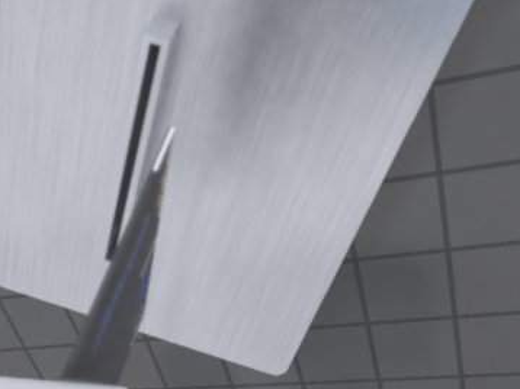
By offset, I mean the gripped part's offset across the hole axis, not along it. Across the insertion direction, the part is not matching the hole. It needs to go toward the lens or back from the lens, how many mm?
Back from the lens, 4 mm.

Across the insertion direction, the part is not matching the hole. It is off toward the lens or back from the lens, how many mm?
Toward the lens, 4 mm.

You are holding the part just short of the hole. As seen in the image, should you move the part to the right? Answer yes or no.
No

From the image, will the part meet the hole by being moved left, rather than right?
Yes

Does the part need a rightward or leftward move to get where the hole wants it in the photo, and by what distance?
Leftward, 10 mm

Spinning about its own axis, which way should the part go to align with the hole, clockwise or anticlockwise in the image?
It should go clockwise.

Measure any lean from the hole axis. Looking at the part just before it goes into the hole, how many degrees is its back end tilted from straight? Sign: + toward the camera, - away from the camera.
-11°

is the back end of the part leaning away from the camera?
yes
